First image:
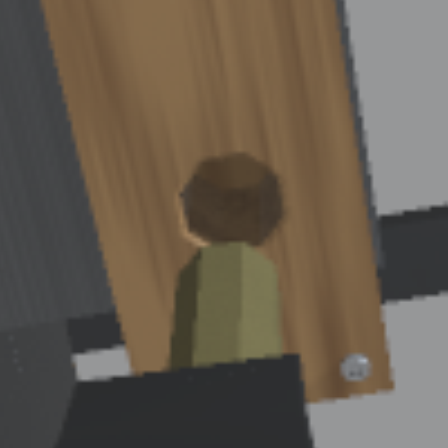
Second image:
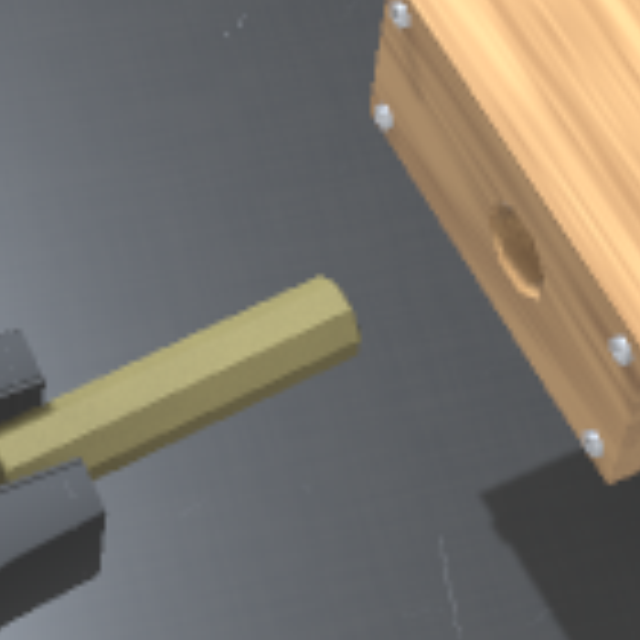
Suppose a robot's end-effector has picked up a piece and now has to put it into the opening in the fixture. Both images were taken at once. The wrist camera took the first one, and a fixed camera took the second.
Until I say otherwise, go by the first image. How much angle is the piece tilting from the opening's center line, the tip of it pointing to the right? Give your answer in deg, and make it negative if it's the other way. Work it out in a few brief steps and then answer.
Tip at (228, 286)
10 mm back along its center line: (227, 322)
If it were straight, that would be at (228, 319)
The difference has a component of 1.1 px to the left
At about 7.9 px/mm, that's 1.1 / 7.9 = 0.1 mm
Its back end leans asin(0.1 / 10) = 1° that way, so its tip points to the right
So: 1
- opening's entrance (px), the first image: (232, 206)
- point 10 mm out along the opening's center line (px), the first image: (232, 232)
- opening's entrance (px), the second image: (515, 249)
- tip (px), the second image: (341, 314)
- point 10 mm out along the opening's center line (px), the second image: (463, 271)
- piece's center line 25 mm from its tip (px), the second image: (204, 378)
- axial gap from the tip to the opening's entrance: 31.7 mm
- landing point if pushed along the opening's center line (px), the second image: (511, 243)
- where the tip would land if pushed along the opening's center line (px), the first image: (229, 197)
